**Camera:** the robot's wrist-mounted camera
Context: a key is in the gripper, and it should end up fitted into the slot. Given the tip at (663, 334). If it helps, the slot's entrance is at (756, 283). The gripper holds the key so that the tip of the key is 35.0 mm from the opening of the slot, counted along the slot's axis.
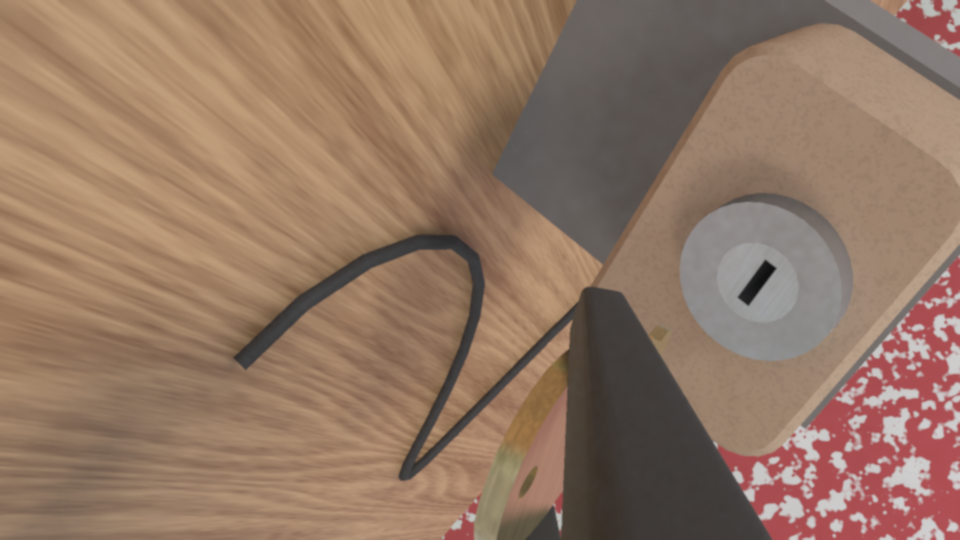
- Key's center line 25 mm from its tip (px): (598, 397)
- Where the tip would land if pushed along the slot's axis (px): (752, 264)
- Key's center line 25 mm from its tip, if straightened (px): (578, 402)
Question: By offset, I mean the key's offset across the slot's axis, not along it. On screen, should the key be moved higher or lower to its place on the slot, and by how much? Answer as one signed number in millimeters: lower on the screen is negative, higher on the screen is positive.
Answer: -3.2 mm
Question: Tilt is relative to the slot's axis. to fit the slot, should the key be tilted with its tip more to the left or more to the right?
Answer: right
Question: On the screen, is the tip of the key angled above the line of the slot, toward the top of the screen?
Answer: No
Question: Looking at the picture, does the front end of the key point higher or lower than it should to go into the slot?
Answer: lower
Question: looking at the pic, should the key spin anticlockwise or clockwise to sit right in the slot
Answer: clockwise
